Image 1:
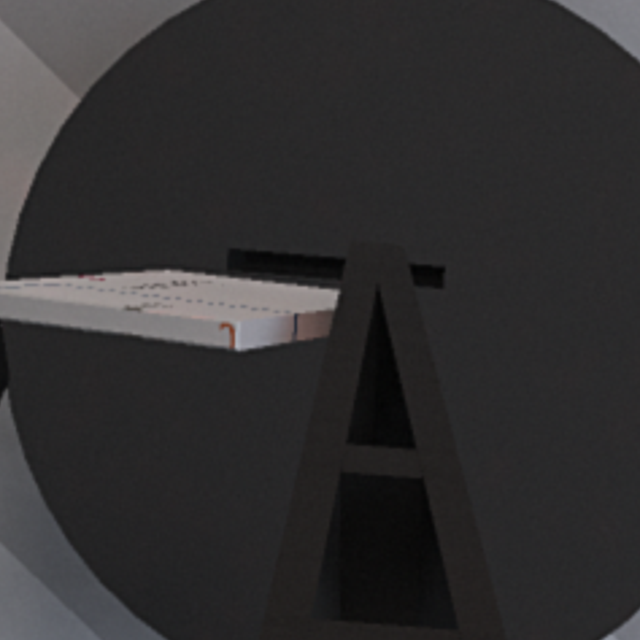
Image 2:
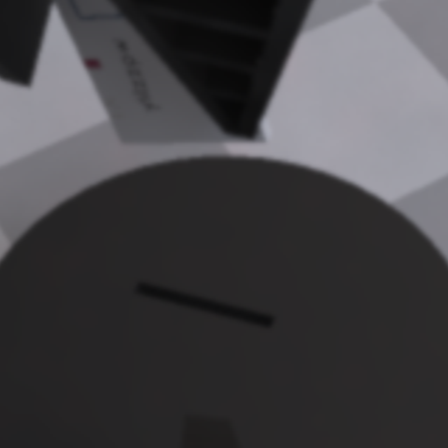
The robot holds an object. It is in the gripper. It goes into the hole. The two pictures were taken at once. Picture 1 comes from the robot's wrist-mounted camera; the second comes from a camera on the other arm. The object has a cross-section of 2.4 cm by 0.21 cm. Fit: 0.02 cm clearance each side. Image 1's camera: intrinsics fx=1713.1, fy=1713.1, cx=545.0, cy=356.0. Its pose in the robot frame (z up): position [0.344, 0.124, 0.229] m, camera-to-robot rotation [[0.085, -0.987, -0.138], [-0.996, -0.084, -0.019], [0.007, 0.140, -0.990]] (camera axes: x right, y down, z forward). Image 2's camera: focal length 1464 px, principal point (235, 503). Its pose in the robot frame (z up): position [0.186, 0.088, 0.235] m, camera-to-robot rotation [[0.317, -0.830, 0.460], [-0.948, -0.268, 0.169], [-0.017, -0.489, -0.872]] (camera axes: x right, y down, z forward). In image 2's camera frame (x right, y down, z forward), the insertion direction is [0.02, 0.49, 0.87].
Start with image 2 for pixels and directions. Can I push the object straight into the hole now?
Not yet. Tilt the object's tail end 16 degrees right and 8 degrees closer to the camera, pivoting on its leading end. Move the object 0.9 mm closer to the camera. Then guide it straight in.

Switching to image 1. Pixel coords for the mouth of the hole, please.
(335, 268)

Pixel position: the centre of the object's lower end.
(286, 295)

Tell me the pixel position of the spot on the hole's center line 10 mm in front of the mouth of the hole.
(325, 276)

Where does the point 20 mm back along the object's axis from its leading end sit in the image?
(173, 307)

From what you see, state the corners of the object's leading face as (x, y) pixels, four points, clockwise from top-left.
(169, 270), (410, 298), (408, 322), (168, 293)

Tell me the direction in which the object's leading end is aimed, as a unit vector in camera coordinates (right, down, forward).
[0.30, -0.08, 0.95]

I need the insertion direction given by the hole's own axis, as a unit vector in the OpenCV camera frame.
[-0.01, -0.14, 0.99]

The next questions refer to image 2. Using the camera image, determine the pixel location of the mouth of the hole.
(203, 304)

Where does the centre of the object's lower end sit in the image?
(195, 139)

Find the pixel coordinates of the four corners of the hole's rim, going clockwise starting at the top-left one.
(138, 281), (275, 316), (270, 328), (133, 292)

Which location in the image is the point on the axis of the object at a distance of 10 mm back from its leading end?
(172, 85)

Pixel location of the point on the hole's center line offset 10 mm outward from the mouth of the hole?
(201, 267)

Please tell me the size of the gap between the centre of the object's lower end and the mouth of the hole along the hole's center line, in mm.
38.4

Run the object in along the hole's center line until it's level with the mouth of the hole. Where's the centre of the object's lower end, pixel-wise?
(204, 300)

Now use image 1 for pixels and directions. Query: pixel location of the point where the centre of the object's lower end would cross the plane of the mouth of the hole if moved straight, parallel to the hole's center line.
(335, 260)

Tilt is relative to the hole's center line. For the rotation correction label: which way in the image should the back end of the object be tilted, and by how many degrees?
Right, 18°
